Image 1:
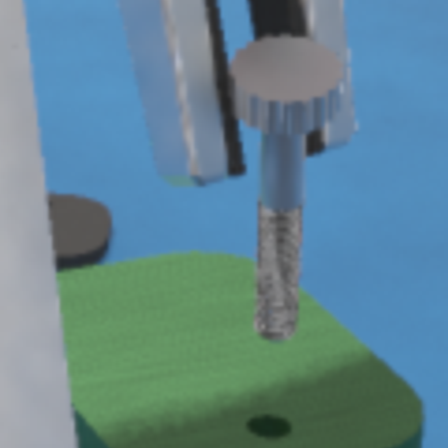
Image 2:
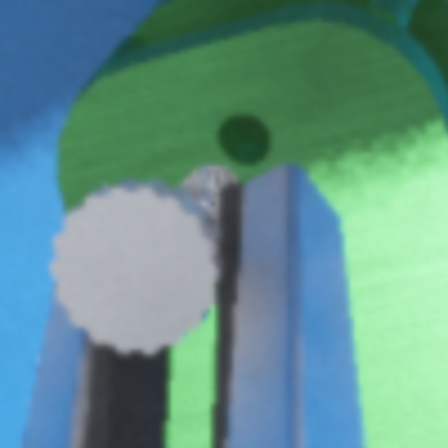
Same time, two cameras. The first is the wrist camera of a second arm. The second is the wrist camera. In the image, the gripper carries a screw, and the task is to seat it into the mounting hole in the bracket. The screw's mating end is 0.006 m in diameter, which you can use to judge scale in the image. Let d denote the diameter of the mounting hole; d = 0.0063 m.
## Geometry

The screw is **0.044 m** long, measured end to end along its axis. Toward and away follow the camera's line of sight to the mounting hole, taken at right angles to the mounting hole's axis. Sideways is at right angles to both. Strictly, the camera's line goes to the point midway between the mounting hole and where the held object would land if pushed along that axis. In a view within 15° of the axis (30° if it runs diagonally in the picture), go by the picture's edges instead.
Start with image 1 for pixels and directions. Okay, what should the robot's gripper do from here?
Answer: Swing the screw's back end 15° further from the camera, pivoting on its tip. Then push it straight in.
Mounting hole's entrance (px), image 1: (269, 426)
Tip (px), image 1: (275, 327)
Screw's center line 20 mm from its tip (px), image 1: (280, 214)
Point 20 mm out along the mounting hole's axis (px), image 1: (277, 298)
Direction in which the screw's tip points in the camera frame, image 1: [0.02, 0.78, 0.62]
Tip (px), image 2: (215, 191)
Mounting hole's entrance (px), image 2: (244, 139)
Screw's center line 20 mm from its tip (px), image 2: (182, 223)
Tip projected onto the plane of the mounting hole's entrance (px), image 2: (244, 139)
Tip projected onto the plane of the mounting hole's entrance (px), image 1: (269, 426)
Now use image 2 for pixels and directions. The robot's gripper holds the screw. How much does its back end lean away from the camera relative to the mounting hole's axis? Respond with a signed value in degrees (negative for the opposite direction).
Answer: -14
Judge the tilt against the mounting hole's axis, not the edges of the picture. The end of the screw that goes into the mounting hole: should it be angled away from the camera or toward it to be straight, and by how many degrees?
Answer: Toward the camera, 14°
